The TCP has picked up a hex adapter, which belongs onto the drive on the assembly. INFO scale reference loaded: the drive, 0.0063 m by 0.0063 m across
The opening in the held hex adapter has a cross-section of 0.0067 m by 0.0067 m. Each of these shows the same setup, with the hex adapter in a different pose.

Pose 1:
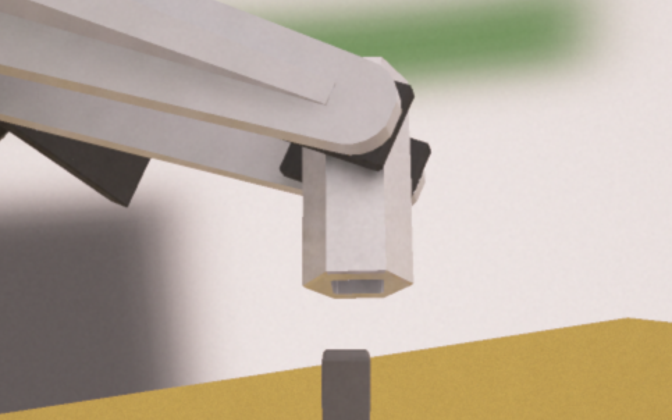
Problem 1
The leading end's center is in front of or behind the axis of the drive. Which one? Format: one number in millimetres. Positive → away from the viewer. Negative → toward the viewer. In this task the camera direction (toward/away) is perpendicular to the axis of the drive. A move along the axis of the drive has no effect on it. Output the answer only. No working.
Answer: -0.2
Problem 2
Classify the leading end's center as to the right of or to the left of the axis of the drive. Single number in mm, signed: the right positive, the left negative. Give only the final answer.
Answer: +1.5

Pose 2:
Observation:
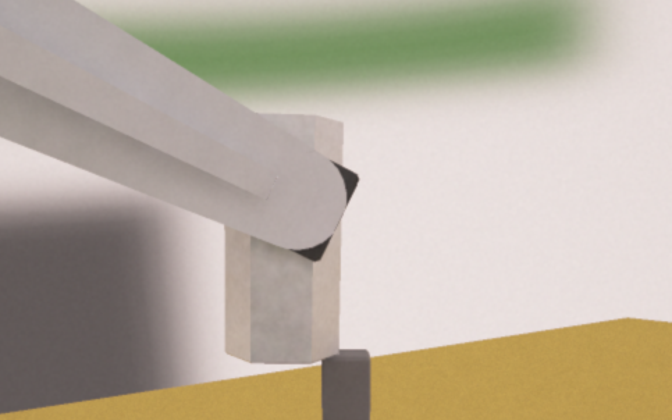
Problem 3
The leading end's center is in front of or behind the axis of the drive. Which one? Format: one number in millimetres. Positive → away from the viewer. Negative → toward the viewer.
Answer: -2.9
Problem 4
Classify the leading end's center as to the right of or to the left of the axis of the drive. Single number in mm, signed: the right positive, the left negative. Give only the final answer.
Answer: -8.3

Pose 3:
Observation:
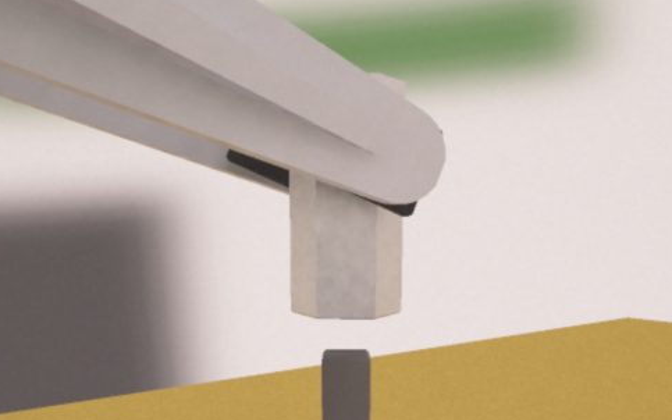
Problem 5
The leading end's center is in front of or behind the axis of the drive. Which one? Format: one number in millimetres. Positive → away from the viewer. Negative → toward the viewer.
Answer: 0.0
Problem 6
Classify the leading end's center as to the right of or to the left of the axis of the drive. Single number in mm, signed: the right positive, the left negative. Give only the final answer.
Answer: 0.0

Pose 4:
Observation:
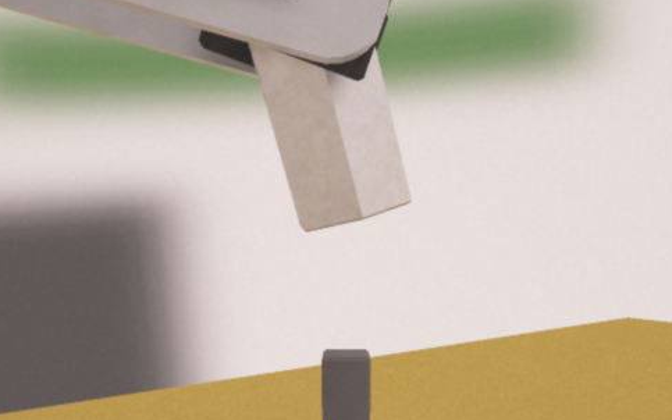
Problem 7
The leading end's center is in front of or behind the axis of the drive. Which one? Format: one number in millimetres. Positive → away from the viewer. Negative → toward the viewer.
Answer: -9.2
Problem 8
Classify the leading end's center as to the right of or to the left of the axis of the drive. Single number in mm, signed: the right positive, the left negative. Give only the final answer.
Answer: +1.0
